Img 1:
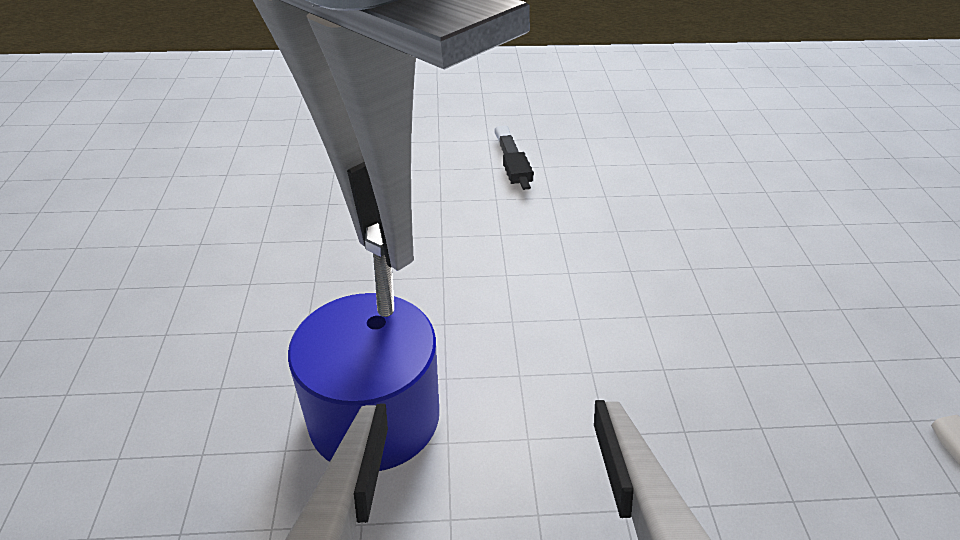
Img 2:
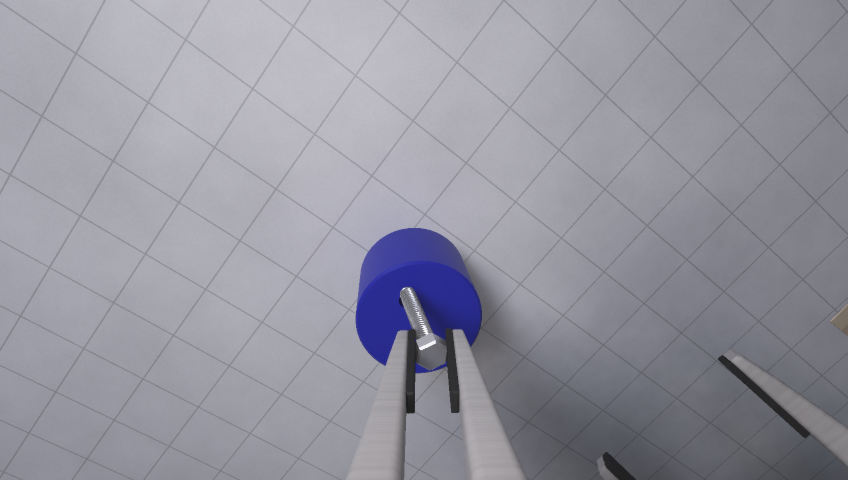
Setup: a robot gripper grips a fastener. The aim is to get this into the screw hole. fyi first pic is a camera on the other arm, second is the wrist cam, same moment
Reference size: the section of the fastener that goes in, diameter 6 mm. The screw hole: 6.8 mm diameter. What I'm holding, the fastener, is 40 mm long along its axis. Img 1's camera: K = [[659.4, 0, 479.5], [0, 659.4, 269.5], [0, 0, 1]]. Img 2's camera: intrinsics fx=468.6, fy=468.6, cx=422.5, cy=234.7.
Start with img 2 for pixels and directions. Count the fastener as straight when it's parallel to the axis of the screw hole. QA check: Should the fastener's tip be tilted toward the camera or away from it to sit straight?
The tip should be tilted 3° away from the camera.
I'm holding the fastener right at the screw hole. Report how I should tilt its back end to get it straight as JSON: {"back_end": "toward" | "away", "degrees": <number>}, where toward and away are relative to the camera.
{"back_end": "toward", "degrees": 3}
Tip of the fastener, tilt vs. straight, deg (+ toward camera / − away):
3°
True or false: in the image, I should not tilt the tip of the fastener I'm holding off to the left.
True
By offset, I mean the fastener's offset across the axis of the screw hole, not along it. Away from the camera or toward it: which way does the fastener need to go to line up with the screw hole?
away
